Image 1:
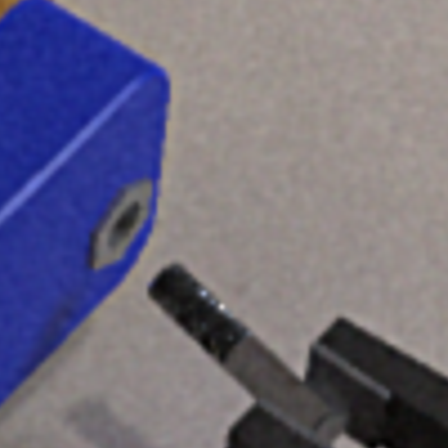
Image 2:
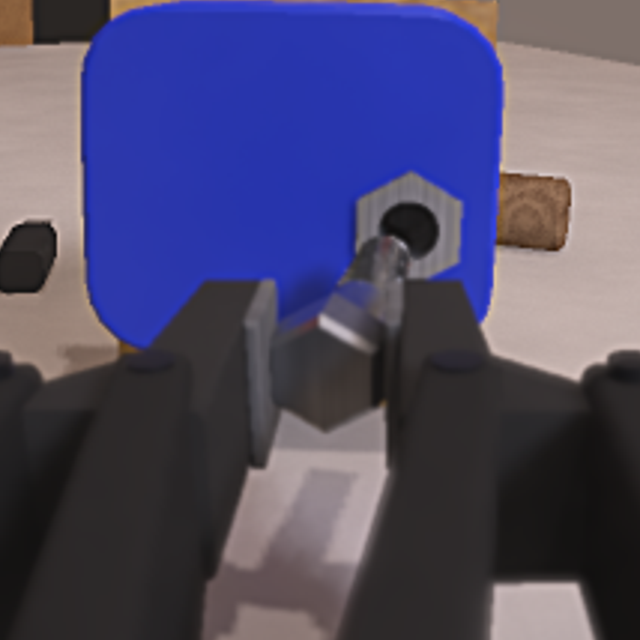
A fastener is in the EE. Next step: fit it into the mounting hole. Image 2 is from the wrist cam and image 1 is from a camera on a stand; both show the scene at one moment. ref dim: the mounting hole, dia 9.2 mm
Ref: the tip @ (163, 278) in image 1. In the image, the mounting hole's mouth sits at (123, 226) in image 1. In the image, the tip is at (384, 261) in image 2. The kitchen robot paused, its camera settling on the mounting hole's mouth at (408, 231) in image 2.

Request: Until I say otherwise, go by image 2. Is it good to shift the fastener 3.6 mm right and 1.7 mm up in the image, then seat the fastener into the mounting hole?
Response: No. Swing the fastener's rear end 10° right and 4° up in the image, pivoting on its tip. Then make that move, and slide it straight in.
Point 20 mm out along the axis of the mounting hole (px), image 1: (219, 285)
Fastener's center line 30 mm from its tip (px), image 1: (286, 396)
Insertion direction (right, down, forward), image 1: [-0.77, -0.54, 0.33]
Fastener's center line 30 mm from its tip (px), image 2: (339, 344)
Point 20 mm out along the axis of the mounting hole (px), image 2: (412, 265)
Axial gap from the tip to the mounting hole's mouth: 11.1 mm
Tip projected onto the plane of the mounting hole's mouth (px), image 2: (384, 242)
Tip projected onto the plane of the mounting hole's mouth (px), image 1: (110, 245)
